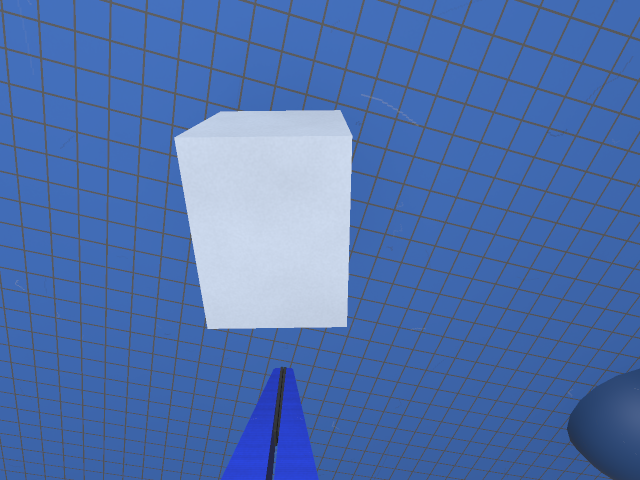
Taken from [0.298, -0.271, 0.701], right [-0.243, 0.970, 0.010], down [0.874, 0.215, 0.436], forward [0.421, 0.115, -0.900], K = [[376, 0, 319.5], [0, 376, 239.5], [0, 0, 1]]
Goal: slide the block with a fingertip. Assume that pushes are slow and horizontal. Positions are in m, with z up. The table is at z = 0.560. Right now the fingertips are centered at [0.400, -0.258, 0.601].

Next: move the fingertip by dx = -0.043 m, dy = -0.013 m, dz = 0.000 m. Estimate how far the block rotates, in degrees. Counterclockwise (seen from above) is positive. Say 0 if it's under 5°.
0

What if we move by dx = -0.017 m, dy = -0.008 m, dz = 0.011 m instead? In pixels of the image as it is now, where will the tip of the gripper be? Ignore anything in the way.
[266, 355]

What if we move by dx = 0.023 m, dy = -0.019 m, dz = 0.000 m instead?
[220, 409]

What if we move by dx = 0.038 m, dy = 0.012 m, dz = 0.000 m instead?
[294, 446]

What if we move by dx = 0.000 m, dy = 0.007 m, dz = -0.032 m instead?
[304, 320]
